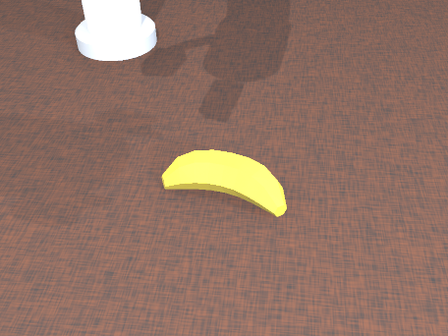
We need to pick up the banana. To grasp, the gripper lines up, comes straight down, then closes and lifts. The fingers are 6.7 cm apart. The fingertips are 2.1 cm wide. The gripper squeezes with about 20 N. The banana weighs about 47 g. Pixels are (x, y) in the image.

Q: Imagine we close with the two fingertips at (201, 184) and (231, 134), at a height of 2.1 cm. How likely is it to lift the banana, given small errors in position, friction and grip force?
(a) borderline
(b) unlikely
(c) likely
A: a
